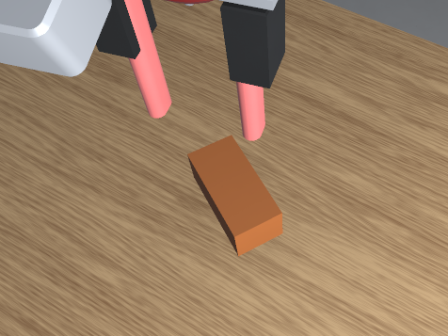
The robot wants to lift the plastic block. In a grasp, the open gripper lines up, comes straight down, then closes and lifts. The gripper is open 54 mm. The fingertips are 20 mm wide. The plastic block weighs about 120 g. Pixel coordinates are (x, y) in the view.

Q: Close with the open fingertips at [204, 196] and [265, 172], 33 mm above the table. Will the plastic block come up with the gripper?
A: Yes.
